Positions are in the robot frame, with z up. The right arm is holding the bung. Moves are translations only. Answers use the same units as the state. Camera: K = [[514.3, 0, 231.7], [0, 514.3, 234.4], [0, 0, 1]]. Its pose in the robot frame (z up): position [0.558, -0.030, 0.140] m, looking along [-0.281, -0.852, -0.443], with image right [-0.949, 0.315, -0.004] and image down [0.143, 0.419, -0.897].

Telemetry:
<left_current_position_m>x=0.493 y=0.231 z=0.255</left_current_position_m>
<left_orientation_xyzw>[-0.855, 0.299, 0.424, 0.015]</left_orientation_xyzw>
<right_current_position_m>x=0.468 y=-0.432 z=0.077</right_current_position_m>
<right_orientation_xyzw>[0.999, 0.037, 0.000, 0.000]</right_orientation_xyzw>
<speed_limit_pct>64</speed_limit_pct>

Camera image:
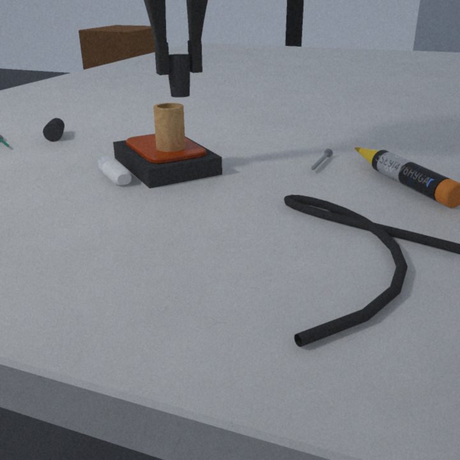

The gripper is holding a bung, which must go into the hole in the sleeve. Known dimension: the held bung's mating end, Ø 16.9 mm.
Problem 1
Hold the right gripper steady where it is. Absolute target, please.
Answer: x=0.468 y=-0.432 z=0.077
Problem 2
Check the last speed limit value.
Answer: 64%
